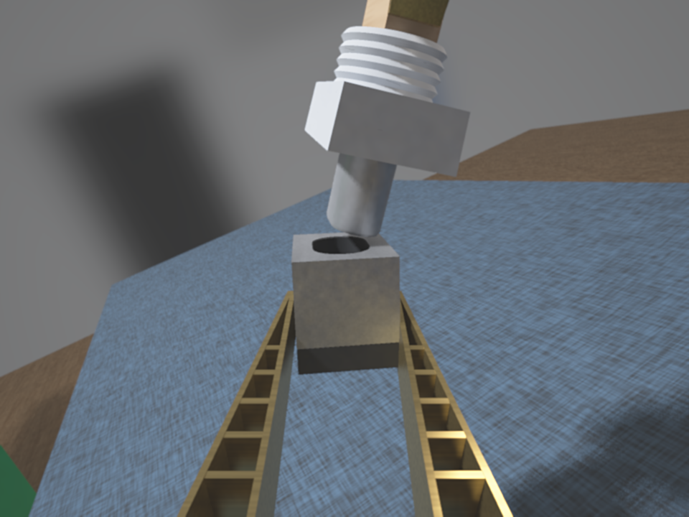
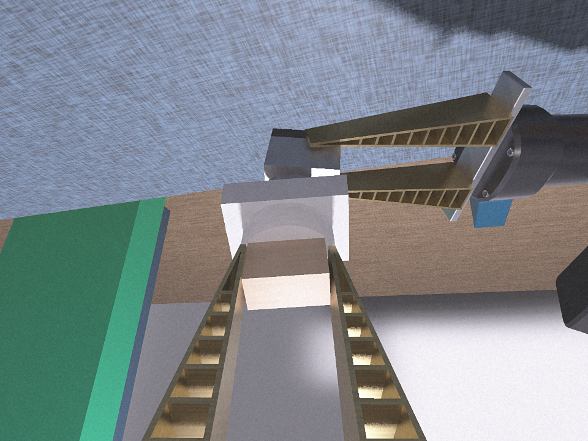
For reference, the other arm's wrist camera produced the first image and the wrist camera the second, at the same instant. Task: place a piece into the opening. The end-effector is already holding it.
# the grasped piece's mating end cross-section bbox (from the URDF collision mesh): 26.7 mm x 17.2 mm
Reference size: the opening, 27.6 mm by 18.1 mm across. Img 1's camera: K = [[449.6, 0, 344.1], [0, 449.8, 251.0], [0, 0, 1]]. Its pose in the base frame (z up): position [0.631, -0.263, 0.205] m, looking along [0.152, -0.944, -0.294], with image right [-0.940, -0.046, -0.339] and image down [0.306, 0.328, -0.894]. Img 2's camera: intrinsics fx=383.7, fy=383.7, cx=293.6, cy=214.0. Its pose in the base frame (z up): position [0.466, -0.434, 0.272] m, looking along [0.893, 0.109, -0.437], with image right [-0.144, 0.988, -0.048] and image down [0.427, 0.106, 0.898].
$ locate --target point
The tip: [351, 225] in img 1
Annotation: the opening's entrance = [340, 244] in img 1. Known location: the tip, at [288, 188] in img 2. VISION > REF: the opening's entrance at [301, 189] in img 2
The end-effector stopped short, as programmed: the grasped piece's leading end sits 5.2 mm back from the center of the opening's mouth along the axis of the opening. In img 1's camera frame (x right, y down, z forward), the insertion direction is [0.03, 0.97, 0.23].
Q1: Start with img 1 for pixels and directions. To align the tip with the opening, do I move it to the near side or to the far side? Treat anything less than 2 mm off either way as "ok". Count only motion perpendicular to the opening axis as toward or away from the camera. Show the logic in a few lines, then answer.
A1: Img 1: tip at [351, 225], opening at [340, 244]
Img 2: tip at [288, 188], opening at [301, 189]
Let g be the gap along the axis, d the offset away from img 1's camera, and s the offset to the right in img 1
s ≈ 4.2 mm
In img 1 it looks 6.6 mm out along the axis: 0.98 g + 0.22 d = 6.6
In img 2 it looks -7.0 mm across the axis (right is positive): -1.0 d + 0.02 s = -7.0
Solving: g = 5.1 mm, d = 7.1 mm
=> Near side
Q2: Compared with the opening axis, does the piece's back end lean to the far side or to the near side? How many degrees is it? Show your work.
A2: If it were straight, the piece would be seen about 80° from end-on
It's seen about 76° from end-on
Its back end leans 80 - 76 = 4° to the near side, so its tip points to the far side
=> Near side, 4 degrees
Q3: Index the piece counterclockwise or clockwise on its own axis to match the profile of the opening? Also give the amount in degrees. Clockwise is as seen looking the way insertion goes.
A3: Clockwise, 6 degrees
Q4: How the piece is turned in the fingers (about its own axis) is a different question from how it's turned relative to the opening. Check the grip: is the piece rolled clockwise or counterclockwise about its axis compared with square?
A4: Counterclockwise
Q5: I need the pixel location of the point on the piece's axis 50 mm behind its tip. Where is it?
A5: [386, 75]
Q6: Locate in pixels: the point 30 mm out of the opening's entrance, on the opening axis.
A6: [337, 153]
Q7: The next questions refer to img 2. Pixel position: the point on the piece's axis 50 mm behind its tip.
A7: [287, 241]
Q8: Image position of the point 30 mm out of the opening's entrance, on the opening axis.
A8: [296, 227]
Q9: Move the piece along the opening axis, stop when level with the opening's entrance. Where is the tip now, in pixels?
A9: [289, 181]
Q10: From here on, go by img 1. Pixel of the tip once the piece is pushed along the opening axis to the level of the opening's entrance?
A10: [352, 239]
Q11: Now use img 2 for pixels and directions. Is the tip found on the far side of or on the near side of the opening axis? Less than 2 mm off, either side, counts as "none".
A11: Near side
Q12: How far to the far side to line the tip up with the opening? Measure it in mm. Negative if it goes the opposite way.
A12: 4.2
